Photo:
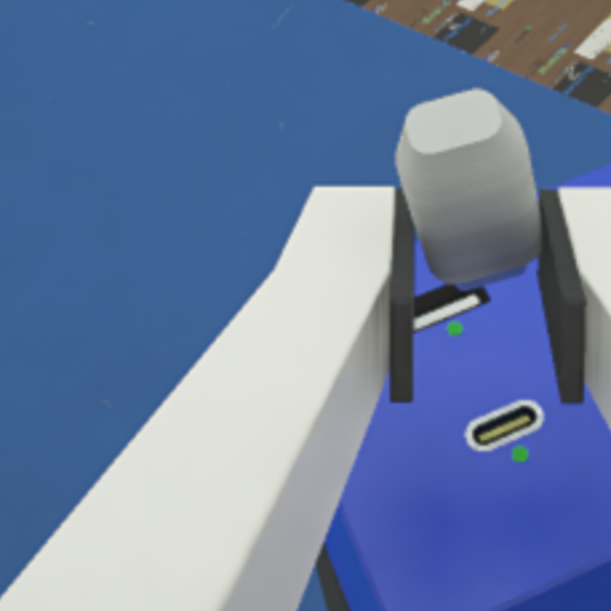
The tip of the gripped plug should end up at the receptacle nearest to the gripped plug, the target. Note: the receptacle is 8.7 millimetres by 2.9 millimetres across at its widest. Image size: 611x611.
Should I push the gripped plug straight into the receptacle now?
No. Tilt the gripped plug's tail end 7° right and 4° away from the camera, pivoting on its tip. Twist it 12° counterclockwise, as seen from its tail end. Move the gripped plug 1.5 mm right and 4.1 mm towards the camera. Then guide it straight in.
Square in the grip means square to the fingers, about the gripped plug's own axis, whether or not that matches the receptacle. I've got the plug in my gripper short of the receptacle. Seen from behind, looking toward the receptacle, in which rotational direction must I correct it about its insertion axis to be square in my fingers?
Clockwise
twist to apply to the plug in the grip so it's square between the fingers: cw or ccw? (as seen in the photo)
cw
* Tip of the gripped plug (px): (491, 274)
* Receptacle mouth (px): (504, 425)
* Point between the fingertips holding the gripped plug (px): (476, 232)
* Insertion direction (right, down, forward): [0.05, 0.68, 0.73]
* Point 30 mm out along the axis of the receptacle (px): (504, 299)
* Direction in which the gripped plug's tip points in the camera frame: [0.17, 0.63, 0.76]
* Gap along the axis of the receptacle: 28.4 mm
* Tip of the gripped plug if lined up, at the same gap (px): (504, 306)
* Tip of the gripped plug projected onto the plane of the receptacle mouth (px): (492, 394)
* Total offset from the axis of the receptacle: 4.3 mm
